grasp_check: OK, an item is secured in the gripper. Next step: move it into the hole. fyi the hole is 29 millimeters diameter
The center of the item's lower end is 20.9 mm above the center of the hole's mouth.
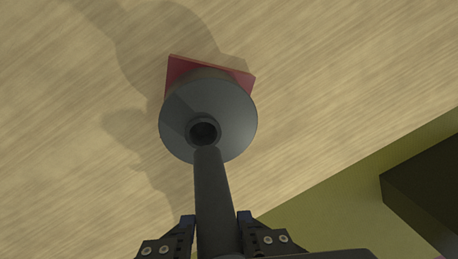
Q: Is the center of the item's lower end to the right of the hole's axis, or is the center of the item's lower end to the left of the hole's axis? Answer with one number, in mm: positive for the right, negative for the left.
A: 0.9

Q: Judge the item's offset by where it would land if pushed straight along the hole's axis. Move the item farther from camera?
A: No

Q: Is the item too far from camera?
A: Yes

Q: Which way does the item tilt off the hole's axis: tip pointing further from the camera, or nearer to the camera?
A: Nearer

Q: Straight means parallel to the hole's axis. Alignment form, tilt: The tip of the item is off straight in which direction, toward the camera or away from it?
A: The tip is off straight by 6° toward the camera.

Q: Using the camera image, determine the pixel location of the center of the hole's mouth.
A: (203, 134)

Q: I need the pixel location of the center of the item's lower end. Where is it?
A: (207, 156)

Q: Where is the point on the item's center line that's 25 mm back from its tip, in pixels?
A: (210, 176)

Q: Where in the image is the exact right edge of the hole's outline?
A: (217, 132)

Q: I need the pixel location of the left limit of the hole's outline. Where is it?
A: (189, 136)

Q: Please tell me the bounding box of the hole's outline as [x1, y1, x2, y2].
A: [188, 121, 217, 146]

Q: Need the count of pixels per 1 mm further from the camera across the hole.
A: 0.8

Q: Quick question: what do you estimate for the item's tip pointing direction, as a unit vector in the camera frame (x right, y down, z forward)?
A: [-0.19, -0.57, 0.80]

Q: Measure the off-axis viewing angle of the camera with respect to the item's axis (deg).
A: 44 degrees

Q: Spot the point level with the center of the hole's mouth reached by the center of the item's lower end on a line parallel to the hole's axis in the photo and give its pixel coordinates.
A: (205, 144)

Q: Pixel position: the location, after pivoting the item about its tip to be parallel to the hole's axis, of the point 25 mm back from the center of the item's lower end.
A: (210, 174)
